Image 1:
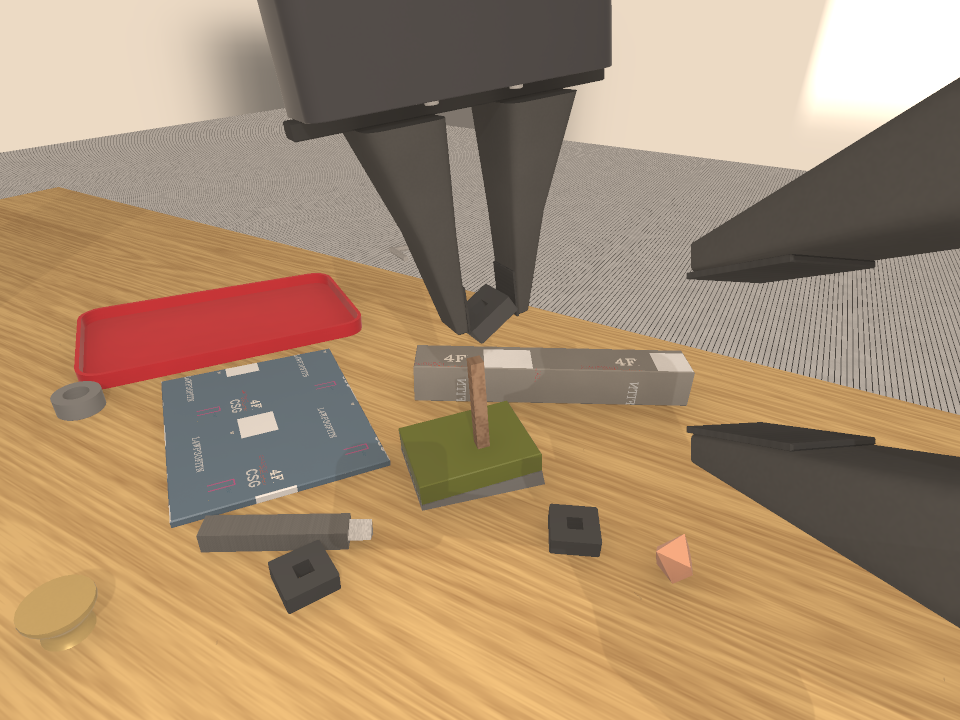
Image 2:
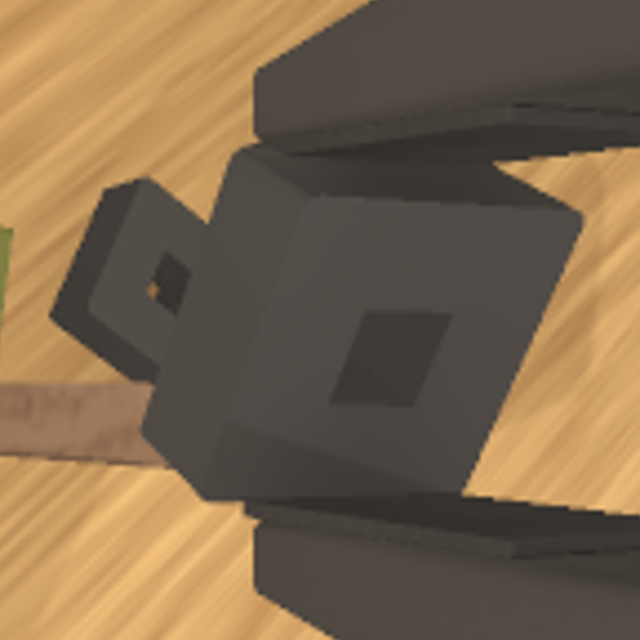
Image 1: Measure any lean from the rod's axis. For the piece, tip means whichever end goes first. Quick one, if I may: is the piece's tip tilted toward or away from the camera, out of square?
Away
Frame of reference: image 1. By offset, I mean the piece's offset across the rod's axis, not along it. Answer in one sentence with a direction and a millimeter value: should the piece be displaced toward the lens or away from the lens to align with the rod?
It should be displaced 6 mm toward the lens.
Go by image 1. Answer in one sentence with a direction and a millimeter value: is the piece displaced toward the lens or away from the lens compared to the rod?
It is displaced 6 mm away from the lens.
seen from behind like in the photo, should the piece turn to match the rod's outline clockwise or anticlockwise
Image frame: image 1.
clockwise
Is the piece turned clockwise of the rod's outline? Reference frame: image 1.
No.
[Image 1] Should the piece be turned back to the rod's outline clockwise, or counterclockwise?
clockwise
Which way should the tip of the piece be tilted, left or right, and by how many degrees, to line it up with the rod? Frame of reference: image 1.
Left, 29.4 degrees
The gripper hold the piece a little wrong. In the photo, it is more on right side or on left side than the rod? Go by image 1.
Right side
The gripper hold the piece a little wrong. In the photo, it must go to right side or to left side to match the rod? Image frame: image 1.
Left side
